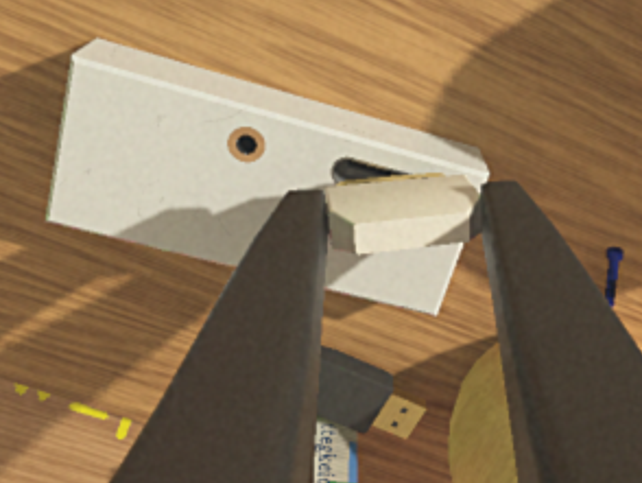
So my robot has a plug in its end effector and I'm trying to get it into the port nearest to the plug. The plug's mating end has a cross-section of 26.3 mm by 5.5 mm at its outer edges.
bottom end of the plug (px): (391, 187)
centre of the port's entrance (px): (390, 184)
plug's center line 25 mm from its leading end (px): (410, 227)
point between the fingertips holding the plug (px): (403, 206)
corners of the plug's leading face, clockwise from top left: (333, 181), (446, 170), (447, 193), (335, 204)
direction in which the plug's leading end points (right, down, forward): [-0.19, -0.35, 0.92]
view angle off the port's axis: 21°
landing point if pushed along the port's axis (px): (391, 183)
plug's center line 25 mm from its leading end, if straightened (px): (396, 233)
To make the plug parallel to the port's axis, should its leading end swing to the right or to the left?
right
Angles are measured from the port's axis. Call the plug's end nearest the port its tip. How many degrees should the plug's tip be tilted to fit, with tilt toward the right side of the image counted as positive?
7°
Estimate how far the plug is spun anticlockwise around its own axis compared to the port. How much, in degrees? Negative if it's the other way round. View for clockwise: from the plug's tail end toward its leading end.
20
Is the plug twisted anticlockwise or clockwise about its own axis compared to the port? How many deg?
anticlockwise, 20°
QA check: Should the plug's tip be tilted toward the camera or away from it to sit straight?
The tip should be tilted 2° toward the camera.
